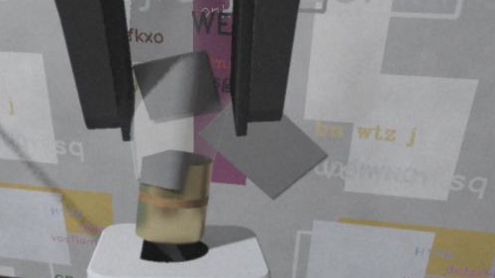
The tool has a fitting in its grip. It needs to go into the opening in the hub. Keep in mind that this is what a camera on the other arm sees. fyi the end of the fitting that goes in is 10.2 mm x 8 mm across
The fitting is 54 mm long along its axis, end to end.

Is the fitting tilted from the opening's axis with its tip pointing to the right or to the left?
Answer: left

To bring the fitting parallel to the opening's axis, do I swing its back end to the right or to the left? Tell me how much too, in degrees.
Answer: 5.1 degrees left

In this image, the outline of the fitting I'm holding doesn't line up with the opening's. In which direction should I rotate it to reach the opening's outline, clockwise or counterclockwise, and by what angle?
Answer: Counterclockwise, 24.2°.

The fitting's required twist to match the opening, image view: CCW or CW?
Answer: CCW
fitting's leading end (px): (167, 232)
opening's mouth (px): (167, 248)
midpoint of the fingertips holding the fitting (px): (183, 115)
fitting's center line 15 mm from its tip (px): (178, 126)
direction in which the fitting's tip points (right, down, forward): [-0.11, 0.96, 0.27]
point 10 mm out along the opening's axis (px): (168, 177)
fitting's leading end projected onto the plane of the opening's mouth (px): (167, 244)
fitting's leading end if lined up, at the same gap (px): (167, 236)
